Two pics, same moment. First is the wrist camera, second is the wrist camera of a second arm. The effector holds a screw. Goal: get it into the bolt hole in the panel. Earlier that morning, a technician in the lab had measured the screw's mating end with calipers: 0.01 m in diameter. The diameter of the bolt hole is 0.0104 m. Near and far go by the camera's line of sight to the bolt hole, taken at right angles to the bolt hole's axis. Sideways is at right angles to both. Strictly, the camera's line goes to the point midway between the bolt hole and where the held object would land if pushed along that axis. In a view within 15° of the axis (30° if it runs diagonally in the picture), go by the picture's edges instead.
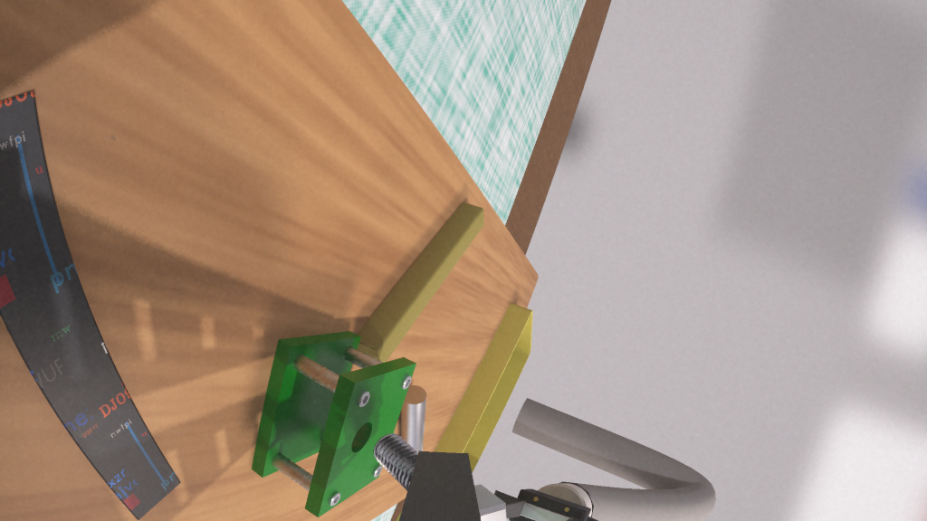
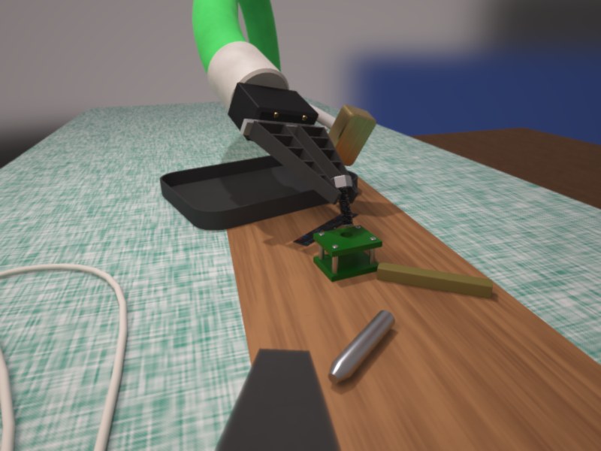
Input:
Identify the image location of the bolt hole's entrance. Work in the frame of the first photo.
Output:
(362, 437)
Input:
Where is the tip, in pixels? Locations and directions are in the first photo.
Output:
(387, 447)
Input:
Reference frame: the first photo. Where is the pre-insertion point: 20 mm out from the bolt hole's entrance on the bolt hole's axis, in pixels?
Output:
(420, 469)
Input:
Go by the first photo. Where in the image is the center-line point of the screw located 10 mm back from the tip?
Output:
(406, 465)
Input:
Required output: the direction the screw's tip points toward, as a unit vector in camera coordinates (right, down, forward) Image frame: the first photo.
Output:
[-0.63, -0.20, 0.75]
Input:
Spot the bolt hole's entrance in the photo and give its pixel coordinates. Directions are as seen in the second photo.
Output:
(346, 234)
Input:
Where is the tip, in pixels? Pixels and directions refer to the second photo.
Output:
(348, 225)
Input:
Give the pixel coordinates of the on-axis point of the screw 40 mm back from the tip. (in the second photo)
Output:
(340, 179)
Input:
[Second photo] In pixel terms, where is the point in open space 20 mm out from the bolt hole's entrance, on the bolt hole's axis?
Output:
(347, 212)
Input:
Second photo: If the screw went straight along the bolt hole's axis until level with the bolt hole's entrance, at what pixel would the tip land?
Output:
(347, 234)
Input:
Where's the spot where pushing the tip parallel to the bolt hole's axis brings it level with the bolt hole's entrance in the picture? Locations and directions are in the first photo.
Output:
(363, 433)
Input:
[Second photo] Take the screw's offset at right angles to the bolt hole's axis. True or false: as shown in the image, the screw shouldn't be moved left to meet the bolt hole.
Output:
False
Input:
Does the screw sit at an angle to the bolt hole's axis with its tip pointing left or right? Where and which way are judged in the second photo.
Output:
right
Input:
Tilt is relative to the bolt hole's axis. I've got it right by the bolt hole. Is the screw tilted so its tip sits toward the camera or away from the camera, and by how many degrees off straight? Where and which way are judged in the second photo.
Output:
Tip toward the camera, 26.9°
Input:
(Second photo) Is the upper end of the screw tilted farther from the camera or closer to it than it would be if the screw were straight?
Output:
farther
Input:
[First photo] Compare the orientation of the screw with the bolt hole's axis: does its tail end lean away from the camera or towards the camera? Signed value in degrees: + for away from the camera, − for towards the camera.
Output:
-26.6
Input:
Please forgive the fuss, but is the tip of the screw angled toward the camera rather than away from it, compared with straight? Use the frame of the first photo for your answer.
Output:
No
